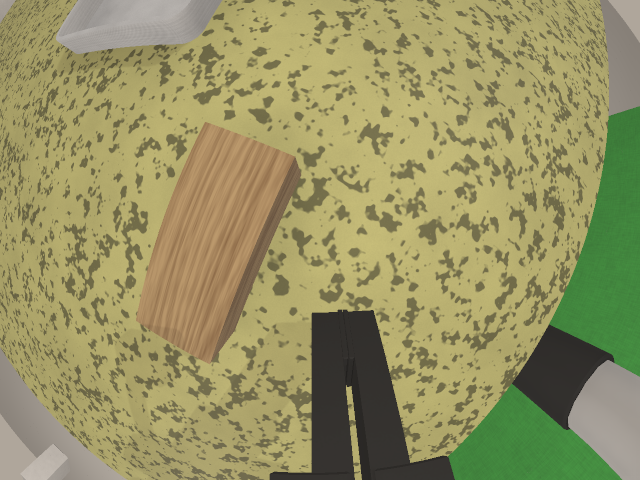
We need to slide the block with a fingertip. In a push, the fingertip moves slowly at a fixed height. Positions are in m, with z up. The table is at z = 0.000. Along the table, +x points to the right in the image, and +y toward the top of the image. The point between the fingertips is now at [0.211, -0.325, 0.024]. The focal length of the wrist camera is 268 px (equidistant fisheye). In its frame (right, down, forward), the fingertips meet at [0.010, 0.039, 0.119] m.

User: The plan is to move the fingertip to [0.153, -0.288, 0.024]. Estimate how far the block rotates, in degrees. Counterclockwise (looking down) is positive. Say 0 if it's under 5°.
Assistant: 0

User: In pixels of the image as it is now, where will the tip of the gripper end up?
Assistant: [214, 245]

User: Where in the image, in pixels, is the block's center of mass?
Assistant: [217, 243]
